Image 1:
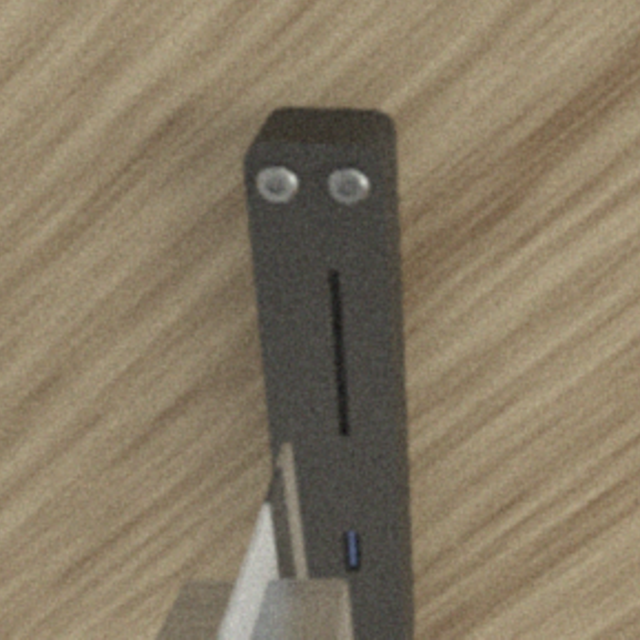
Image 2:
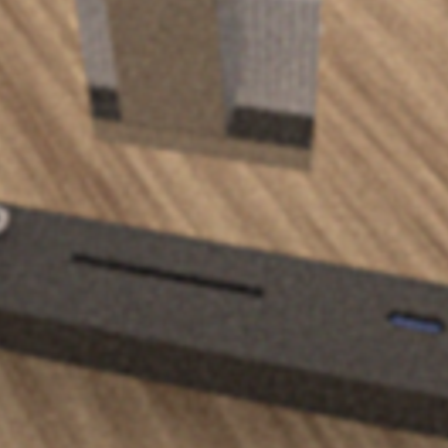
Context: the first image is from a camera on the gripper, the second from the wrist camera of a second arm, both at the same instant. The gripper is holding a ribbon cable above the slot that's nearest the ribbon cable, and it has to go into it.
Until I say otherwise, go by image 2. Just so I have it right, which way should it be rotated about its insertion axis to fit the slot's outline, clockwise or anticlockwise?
Clockwise
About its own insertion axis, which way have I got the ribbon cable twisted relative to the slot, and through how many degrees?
Counterclockwise, through 1.6 degrees.
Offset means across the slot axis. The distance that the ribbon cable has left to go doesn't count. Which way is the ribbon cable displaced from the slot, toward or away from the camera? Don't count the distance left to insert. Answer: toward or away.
toward
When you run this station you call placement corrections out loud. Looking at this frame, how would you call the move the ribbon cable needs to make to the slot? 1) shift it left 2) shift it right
1
